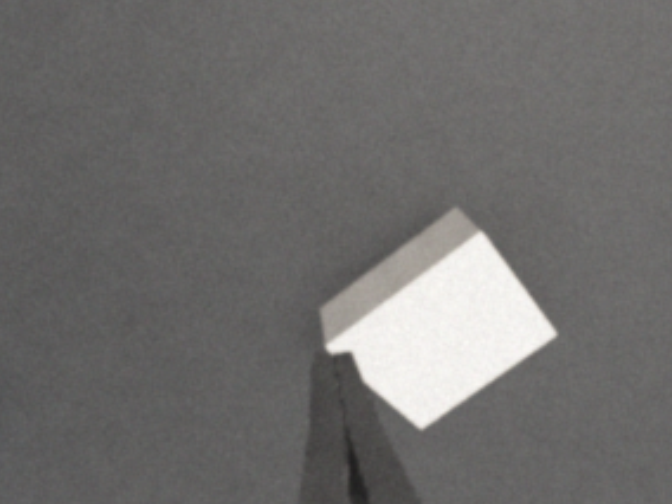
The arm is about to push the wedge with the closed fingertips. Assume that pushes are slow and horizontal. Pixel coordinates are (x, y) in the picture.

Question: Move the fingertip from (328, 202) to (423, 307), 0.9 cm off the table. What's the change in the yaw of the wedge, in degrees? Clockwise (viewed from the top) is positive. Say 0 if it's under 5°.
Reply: 0
